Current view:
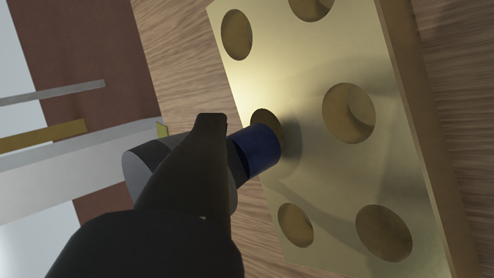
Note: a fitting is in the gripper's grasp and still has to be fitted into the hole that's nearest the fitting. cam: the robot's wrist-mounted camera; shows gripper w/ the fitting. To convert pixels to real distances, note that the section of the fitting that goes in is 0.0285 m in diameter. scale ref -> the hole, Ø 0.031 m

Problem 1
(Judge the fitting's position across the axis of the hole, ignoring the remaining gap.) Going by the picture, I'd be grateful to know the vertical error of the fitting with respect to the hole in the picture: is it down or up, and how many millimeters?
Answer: Down, 6.4 mm
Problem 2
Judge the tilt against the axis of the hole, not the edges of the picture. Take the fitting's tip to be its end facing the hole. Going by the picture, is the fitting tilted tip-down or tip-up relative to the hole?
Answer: tip-up
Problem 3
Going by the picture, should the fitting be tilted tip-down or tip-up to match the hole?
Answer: tip-down
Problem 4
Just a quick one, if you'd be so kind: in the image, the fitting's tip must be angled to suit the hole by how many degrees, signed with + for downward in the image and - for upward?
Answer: +5°
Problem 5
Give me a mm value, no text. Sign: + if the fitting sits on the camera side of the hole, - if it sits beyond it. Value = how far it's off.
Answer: 3.3
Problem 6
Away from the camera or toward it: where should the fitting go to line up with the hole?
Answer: Away from it
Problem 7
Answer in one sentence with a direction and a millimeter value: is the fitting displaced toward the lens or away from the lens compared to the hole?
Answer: It is displaced 3.3 mm toward the lens.
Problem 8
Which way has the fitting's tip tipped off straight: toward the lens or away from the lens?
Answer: Toward the lens, by 4°.
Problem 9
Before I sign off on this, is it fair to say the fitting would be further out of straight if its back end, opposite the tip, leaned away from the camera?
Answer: Yes
